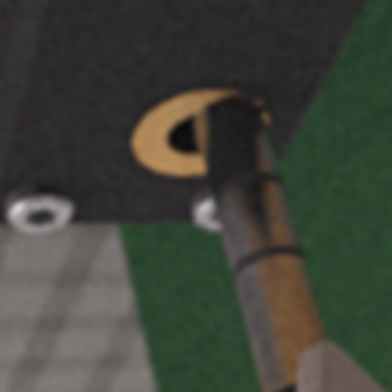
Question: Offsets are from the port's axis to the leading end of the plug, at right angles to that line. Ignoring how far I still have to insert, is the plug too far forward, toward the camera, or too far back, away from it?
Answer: It's too far forward.
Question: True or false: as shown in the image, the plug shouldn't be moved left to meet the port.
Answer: False
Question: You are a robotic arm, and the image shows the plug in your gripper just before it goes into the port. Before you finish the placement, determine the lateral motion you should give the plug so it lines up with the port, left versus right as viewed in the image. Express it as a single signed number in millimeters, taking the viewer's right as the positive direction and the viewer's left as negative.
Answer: -2.7 mm
